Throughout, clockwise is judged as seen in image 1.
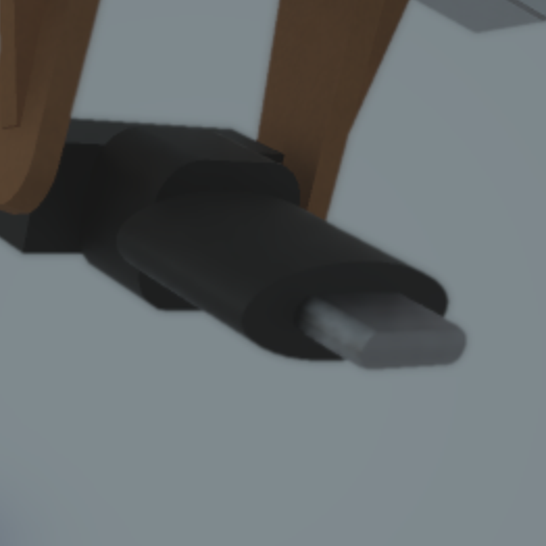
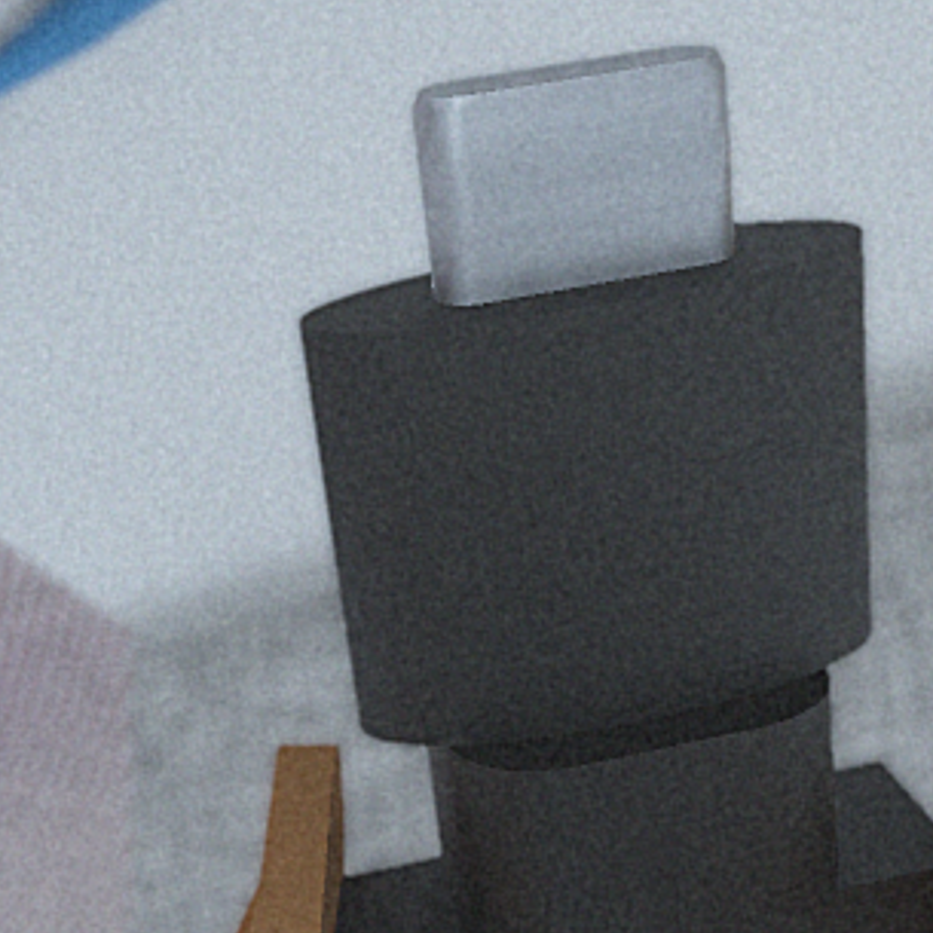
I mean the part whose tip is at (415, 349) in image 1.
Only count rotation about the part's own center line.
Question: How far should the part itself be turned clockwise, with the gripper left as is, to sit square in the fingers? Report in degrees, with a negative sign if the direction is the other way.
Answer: 15

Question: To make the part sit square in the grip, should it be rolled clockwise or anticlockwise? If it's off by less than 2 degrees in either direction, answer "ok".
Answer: Clockwise
